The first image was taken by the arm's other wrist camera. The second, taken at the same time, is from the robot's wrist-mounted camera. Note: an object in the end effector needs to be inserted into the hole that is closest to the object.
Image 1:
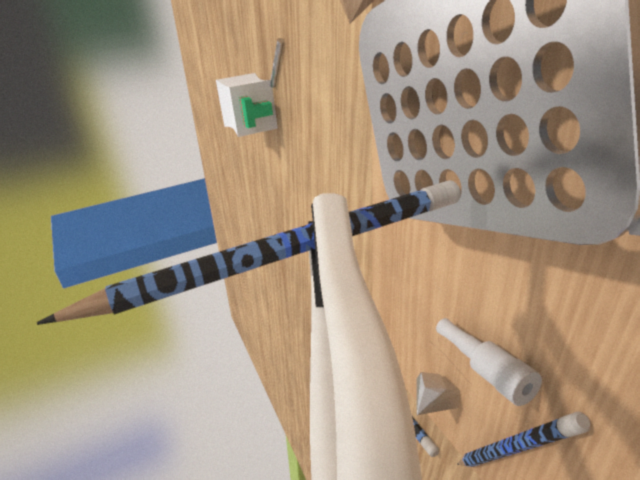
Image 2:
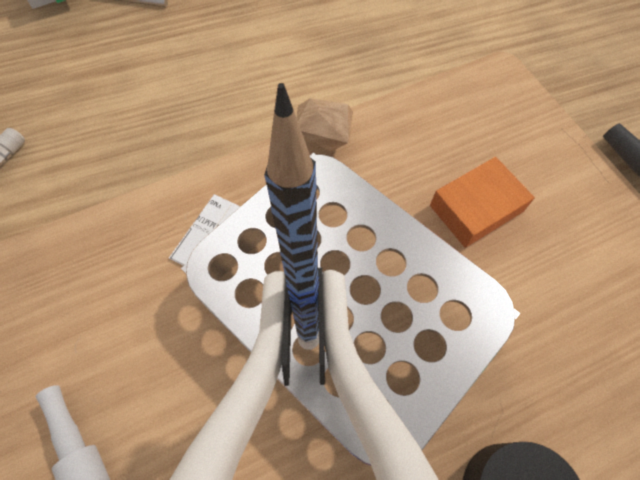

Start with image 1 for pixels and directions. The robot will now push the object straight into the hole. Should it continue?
Yes. It's lined up and straight, so slide it straight in.

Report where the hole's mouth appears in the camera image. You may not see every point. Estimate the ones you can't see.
(480, 186)

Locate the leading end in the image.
(454, 191)

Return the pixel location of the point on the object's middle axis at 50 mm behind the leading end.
(309, 237)

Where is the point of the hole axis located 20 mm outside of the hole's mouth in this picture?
(429, 203)

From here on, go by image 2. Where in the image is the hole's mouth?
(308, 349)

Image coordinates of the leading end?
(309, 339)

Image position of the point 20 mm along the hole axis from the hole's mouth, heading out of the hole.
(307, 335)

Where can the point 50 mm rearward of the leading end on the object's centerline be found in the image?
(303, 291)

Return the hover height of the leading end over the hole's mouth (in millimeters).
9.7 mm

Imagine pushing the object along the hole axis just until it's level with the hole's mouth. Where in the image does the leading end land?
(309, 345)

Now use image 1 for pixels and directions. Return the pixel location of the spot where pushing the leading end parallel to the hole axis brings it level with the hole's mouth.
(479, 183)
